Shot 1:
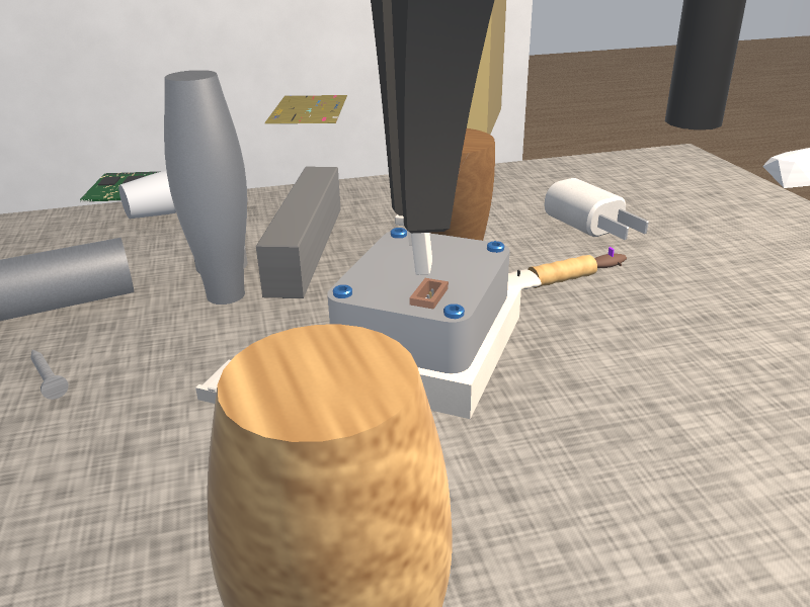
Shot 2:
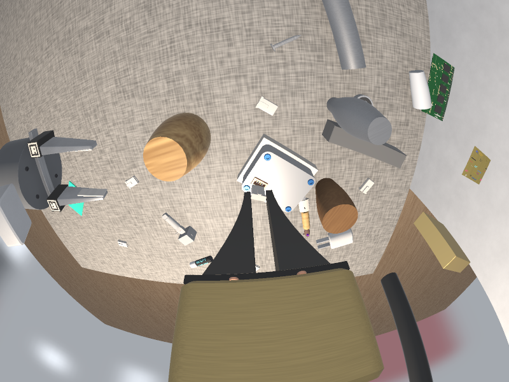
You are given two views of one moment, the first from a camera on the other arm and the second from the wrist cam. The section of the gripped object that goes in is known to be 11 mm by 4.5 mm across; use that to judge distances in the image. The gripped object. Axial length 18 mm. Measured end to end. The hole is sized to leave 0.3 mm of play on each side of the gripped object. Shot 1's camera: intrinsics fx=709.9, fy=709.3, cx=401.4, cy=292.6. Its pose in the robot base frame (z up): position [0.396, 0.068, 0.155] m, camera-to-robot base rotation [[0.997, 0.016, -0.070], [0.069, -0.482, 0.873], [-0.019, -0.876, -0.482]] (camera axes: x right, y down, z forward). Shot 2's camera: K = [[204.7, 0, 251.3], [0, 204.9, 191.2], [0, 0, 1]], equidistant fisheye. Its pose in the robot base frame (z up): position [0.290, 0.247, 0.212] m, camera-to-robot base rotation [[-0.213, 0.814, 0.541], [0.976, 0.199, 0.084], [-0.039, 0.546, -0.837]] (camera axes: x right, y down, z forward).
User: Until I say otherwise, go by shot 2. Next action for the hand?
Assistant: Tilt the gripped object's rear end 4° to the left and 5° away from the viewer, pivoting on its leading end. Turn it 15° clockwise, as seen from its rear end. Shift the gripped object 1.7 mm to the right and 1.9 mm away from the viewer. Then push it straight in.
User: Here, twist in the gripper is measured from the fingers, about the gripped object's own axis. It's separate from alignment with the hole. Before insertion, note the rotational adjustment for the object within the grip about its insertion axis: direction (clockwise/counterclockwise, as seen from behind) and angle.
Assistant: Counterclockwise, 19°
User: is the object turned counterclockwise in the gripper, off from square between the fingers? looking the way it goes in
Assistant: no
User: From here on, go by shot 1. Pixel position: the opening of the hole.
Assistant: [429, 289]
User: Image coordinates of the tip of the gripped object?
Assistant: [424, 267]
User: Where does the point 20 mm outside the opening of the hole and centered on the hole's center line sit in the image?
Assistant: [429, 232]
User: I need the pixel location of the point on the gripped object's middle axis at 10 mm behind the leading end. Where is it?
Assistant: [421, 238]
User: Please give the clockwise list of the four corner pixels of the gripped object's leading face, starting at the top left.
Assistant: [418, 260], [432, 260], [430, 274], [415, 275]
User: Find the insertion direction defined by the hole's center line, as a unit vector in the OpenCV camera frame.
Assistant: [0.02, 0.88, 0.48]
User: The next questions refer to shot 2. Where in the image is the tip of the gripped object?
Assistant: [257, 187]
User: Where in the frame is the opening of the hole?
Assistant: [259, 184]
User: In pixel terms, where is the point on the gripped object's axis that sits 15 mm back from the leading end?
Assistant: [258, 195]
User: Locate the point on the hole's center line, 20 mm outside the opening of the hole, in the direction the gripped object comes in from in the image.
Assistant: [259, 196]
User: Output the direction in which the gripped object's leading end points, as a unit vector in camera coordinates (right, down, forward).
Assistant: [-0.02, -0.47, 0.88]
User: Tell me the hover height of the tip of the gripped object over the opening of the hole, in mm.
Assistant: 8.9 mm
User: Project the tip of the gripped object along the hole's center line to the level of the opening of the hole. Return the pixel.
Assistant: [257, 182]
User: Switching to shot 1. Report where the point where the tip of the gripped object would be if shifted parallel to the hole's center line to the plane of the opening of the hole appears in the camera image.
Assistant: [424, 292]
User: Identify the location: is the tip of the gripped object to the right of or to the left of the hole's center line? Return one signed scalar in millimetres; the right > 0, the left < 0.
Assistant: -1.5
